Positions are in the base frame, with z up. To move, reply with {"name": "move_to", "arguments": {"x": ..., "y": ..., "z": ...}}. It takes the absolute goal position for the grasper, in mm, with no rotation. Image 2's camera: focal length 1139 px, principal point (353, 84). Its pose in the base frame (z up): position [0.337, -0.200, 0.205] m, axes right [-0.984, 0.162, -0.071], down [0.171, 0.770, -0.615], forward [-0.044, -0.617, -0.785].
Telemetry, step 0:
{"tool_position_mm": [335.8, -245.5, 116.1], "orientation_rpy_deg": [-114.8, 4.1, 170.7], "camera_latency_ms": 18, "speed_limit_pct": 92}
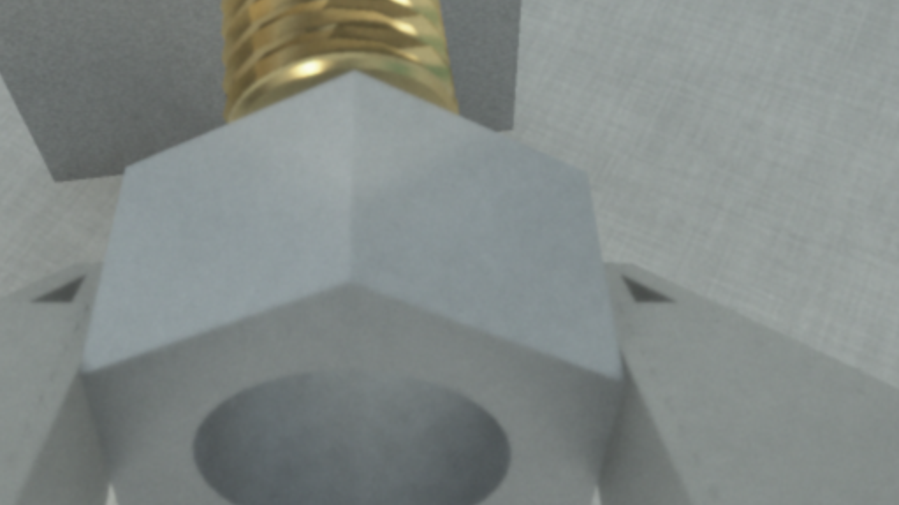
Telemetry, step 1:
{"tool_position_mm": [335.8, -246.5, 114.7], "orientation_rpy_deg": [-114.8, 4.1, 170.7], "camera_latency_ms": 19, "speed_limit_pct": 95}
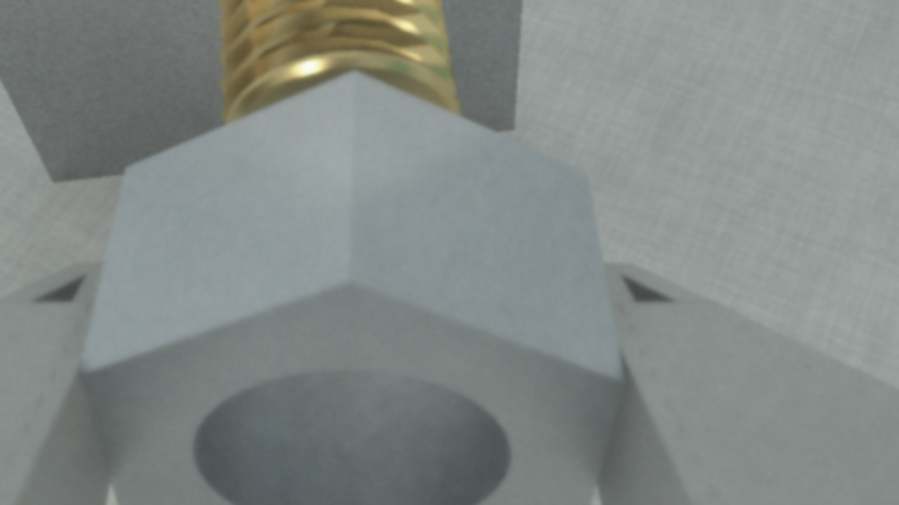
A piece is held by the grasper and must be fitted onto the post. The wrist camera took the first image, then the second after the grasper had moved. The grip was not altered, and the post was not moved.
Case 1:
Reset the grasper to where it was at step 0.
{"name": "move_to", "arguments": {"x": 335.8, "y": -245.5, "z": 116.1}}
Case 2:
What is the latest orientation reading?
[-114.8, 4.1, 170.7]
